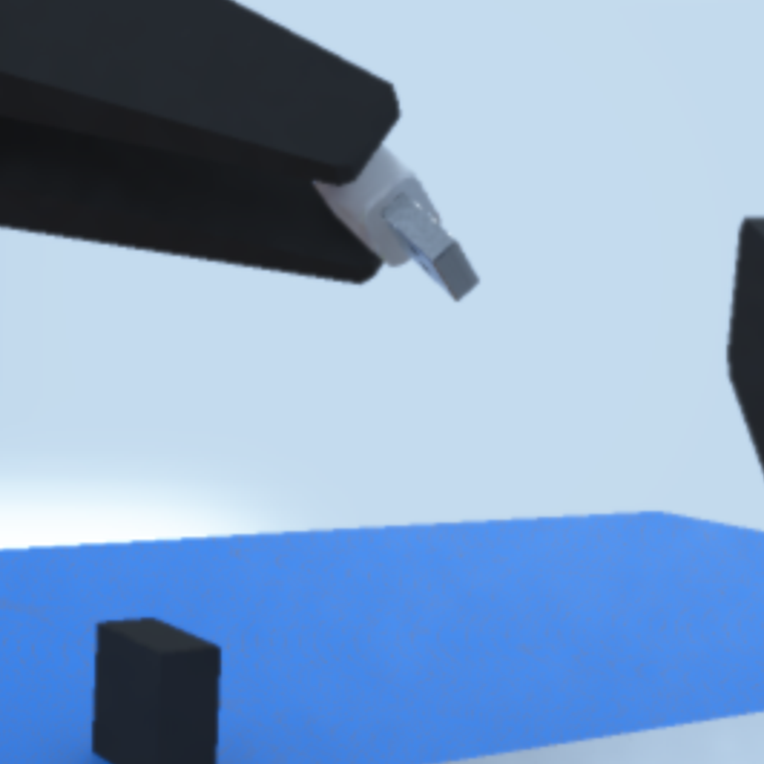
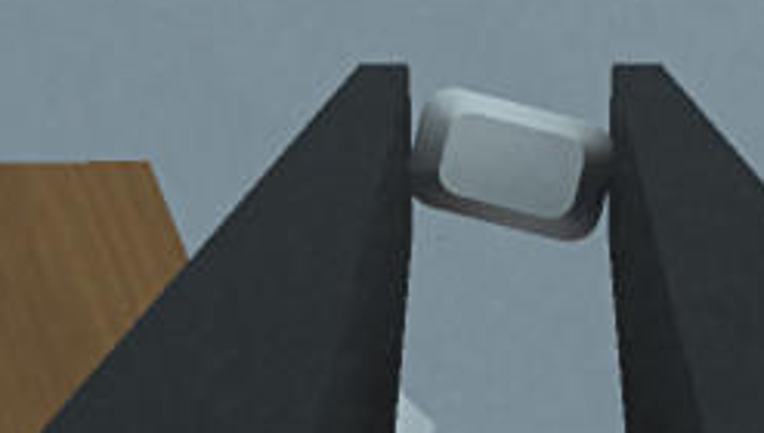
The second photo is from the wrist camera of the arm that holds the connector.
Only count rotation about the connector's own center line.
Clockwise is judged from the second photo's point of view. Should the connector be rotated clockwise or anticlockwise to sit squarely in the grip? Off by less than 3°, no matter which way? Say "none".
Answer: Anticlockwise
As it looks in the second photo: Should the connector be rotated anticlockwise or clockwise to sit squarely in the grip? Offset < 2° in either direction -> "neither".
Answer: Anticlockwise
